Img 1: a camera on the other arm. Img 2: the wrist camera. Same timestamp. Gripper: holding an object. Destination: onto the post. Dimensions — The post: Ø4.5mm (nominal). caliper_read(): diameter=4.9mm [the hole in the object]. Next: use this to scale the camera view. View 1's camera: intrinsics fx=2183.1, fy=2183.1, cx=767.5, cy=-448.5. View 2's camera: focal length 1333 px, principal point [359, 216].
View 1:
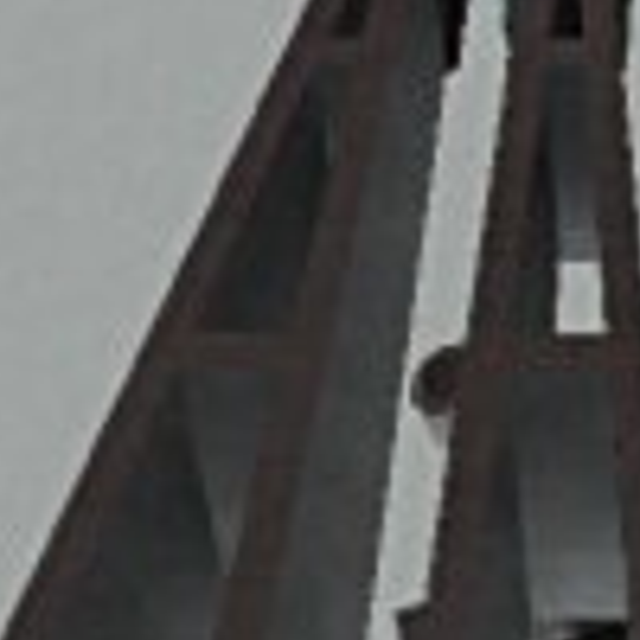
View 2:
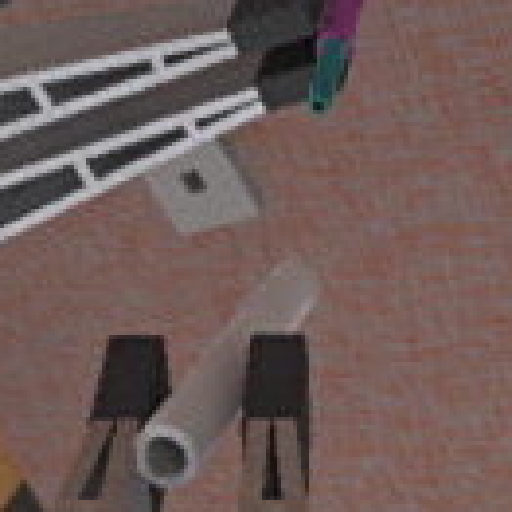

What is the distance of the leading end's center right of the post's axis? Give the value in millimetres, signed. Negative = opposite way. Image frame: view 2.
+3.0
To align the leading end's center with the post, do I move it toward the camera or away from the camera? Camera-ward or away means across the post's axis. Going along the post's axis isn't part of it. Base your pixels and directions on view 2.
Toward
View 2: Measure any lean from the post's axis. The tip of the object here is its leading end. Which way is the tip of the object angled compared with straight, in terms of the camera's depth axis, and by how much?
Away from the camera, 13.2°
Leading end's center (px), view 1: [446, 377]
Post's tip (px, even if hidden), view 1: [536, 102]
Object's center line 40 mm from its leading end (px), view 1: [591, 612]
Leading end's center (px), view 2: [294, 284]
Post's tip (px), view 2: [318, 106]
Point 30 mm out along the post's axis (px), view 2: [291, 210]
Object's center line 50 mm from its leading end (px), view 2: [172, 447]
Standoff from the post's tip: 33.3 mm
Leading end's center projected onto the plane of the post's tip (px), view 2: [323, 162]
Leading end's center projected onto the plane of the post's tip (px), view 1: [412, 133]
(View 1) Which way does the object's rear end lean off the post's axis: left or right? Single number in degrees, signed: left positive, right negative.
-16.1
